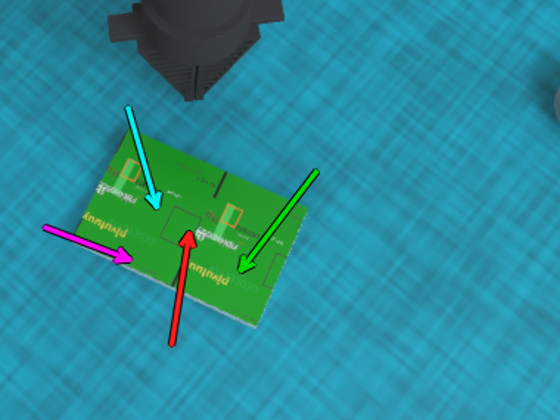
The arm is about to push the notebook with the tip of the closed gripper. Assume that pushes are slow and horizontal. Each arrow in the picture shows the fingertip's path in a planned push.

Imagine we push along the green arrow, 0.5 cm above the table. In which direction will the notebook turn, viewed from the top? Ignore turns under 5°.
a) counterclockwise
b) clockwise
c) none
b
